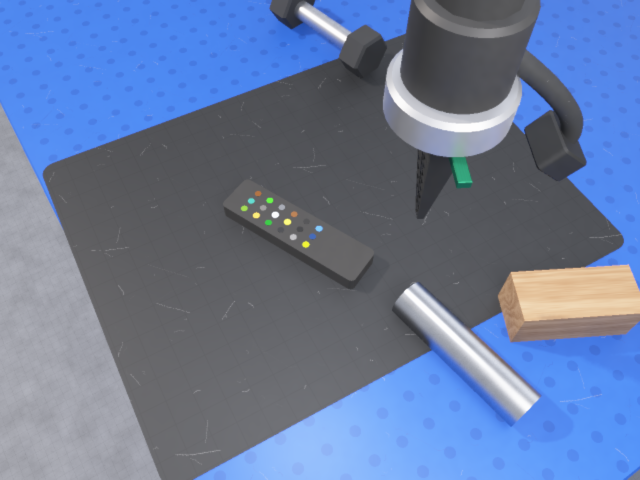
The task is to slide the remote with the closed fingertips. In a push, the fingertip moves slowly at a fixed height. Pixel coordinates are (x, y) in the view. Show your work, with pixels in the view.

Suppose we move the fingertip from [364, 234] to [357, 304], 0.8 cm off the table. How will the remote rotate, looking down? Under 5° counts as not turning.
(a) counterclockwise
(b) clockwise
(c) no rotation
Center of mass: [296, 232]
Looking along the push, its line passes 7.1 cm left of the center of mass.
Pushing on the left turns it clockwise.
Answer: b
